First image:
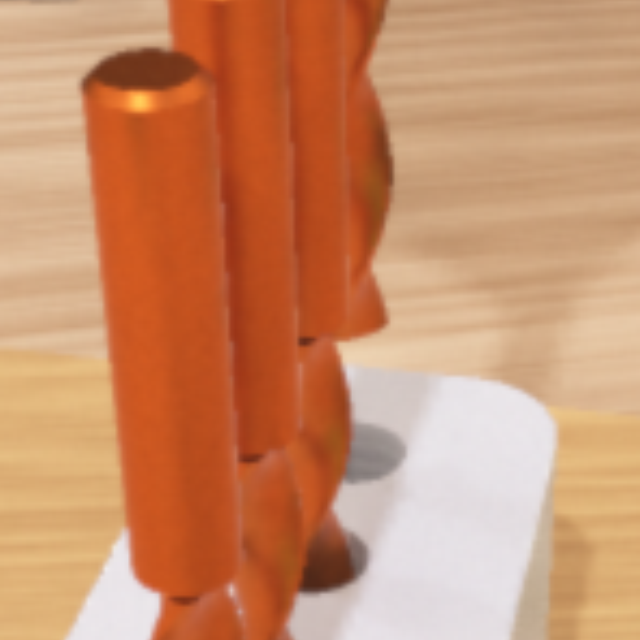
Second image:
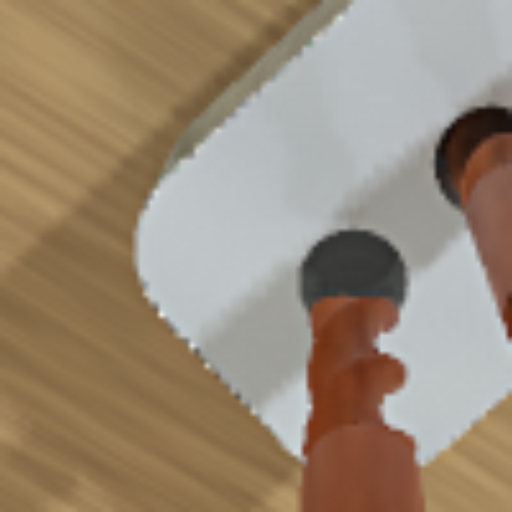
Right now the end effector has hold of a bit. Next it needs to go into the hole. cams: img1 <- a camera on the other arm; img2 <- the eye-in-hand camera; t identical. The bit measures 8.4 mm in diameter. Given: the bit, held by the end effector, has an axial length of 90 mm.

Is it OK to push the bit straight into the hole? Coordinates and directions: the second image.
Yes. It's lined up and straight, so slide it straight in.
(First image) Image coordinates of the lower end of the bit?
(352, 329)
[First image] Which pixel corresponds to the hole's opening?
(353, 452)
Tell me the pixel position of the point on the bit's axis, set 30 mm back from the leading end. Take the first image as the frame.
(347, 51)
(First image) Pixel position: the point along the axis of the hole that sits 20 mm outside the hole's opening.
(349, 287)
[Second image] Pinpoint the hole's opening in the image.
(353, 283)
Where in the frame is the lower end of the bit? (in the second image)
(355, 315)
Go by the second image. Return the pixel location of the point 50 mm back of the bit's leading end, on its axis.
(361, 480)
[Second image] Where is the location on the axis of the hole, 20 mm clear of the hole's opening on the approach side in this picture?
(356, 330)
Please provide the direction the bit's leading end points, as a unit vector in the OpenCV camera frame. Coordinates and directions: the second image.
[0.01, -0.30, 0.95]
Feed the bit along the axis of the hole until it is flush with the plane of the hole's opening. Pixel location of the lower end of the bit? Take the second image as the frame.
(353, 281)
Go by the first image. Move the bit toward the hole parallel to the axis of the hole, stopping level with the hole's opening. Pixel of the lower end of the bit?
(354, 453)
